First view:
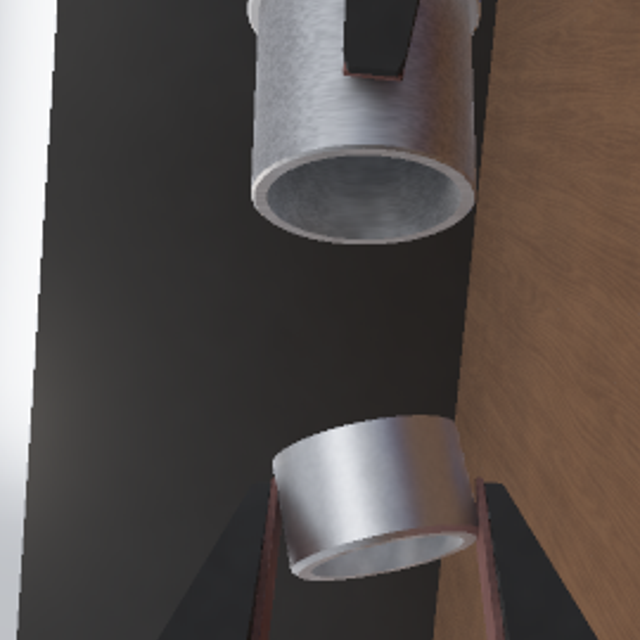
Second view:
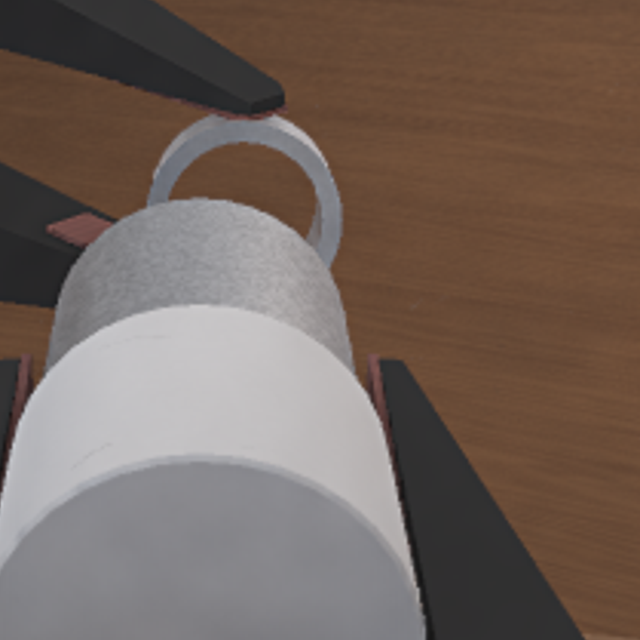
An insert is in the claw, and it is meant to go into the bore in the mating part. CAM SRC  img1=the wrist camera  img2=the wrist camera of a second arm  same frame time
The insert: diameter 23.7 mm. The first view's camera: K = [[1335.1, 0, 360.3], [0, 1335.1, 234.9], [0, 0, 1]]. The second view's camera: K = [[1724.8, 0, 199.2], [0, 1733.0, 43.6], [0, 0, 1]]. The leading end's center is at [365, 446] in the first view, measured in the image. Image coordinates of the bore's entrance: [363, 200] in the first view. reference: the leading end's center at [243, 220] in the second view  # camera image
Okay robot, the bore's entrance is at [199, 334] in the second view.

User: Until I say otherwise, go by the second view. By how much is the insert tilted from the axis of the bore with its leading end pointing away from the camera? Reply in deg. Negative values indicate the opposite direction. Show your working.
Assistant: Leading end at [243, 220]
10 mm back along its center line: [242, 206]
If it were straight, that would be at [241, 190]
The difference has a component of 15.0 px further from the camera
At about 7.49 px/mm, that's 15.0 / 7.49 = 2.0 mm
Its tail end leans asin(2.0 / 10) = 12° that way, so its leading end points nearer to the camera
Answer: -12
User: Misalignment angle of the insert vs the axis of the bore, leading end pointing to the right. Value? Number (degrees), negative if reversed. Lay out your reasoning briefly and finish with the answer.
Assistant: Leading end at [243, 220]
10 mm back along its center line: [242, 206]
If it were straight, that would be at [241, 190]
The difference has a component of 0.6 px to the right
At about 7.95 px/mm, that's 0.6 / 7.95 = 0.1 mm
Its tail end leans asin(0.1 / 10) = 1° that way, so its leading end points to the left
Answer: -1
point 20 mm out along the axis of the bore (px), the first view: [363, 343]
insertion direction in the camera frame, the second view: [0.00, 0.27, -0.96]
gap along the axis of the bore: 31.9 mm
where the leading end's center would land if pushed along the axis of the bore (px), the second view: [251, 336]
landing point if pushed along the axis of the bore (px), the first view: [365, 217]
